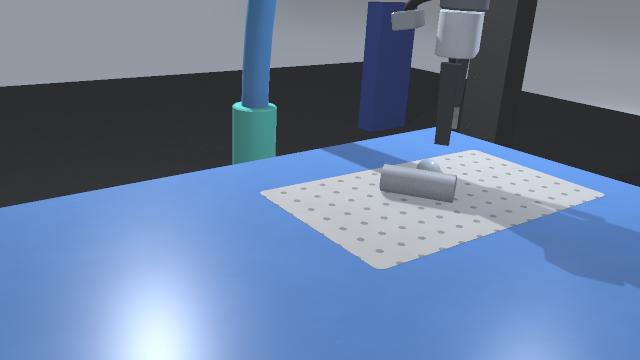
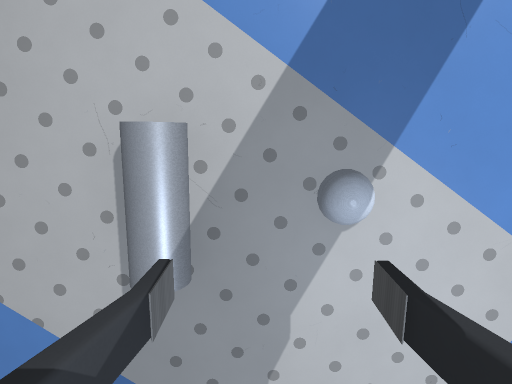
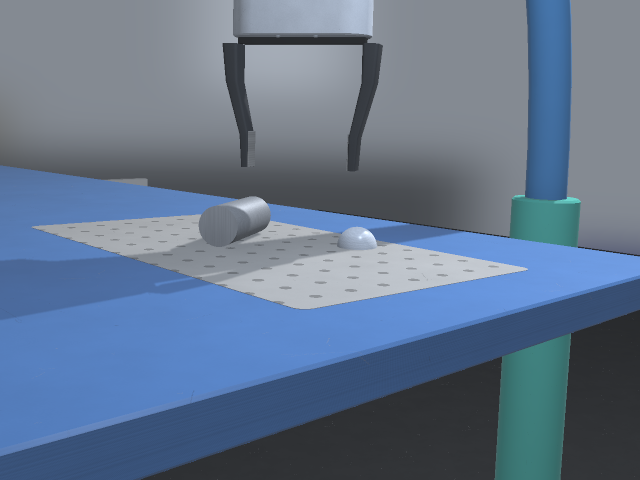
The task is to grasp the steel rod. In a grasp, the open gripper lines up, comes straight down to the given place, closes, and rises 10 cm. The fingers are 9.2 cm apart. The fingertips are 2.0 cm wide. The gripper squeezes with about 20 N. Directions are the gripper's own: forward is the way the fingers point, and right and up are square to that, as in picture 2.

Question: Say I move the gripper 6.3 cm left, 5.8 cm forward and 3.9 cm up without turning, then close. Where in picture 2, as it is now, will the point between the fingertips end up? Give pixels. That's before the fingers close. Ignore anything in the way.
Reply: [167, 177]

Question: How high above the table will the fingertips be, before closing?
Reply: 1.5 cm

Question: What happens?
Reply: It's held firmly, and lifts cleanly.

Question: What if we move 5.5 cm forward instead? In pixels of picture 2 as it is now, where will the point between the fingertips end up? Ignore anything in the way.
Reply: [269, 240]

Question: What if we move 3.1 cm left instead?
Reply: [205, 279]
